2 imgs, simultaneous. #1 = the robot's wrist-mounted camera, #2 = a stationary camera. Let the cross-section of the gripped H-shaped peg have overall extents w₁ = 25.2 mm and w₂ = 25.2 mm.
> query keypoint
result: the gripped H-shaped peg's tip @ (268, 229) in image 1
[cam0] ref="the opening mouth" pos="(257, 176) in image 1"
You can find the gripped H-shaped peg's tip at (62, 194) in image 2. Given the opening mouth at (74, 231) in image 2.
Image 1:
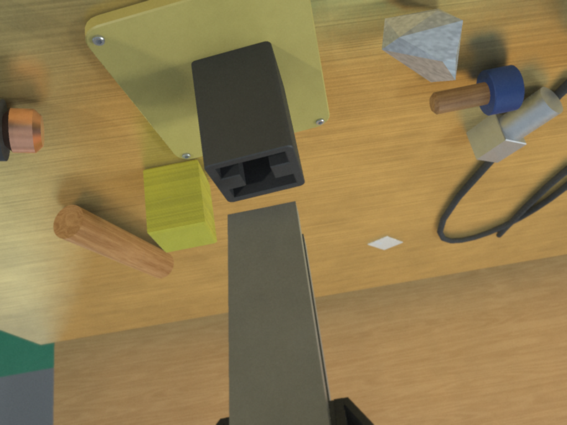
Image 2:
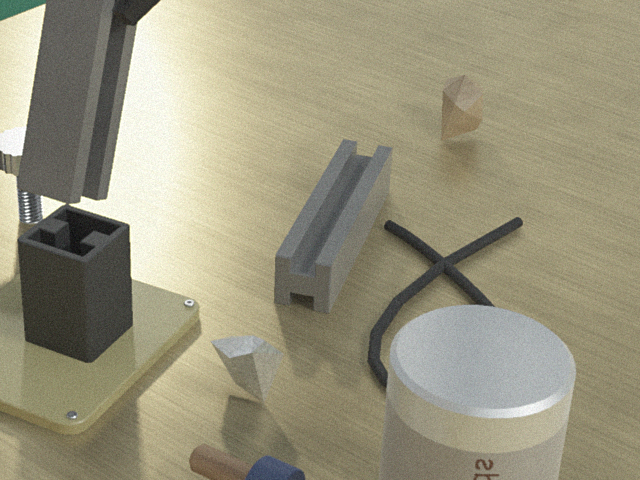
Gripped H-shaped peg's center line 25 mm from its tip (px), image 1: (273, 282)
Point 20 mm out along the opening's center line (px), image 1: (266, 224)
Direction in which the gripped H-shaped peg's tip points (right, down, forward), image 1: [-0.09, -0.70, 0.71]
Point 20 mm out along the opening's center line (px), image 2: (71, 188)
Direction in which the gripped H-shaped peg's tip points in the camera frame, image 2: [-0.20, 0.96, 0.20]
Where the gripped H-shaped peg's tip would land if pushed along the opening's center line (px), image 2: (64, 238)
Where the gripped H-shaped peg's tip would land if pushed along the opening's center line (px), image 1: (260, 183)
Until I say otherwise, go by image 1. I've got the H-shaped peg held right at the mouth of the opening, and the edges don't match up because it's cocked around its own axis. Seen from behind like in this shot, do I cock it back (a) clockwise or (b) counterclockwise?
b
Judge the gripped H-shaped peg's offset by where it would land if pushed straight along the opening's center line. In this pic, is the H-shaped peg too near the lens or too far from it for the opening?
Too far
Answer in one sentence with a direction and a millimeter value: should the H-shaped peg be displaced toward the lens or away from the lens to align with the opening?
It should be displaced 6.0 mm toward the lens.
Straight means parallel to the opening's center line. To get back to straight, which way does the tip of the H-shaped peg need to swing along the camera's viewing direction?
Toward the camera
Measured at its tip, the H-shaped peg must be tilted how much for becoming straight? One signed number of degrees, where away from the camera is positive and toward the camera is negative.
-21.3°
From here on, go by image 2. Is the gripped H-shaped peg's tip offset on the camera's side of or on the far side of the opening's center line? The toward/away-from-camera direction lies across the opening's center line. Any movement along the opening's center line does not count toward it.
Camera's side
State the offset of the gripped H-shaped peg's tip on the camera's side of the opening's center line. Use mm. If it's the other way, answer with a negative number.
+4.6
